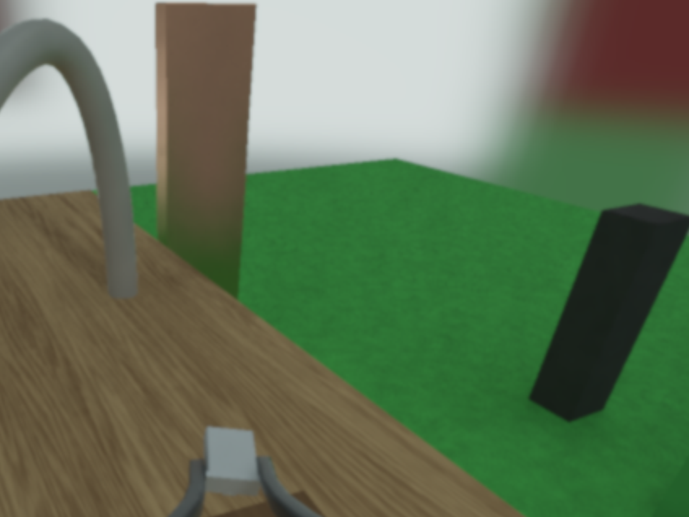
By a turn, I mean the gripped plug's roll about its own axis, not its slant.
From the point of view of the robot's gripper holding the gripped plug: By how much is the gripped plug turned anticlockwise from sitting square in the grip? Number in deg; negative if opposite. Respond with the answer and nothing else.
-12
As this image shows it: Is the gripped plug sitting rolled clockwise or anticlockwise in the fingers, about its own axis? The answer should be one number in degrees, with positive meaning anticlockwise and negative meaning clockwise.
-12
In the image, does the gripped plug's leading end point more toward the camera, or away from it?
Away
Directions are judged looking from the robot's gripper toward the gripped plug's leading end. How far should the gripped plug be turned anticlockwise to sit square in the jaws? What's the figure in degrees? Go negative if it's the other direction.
12
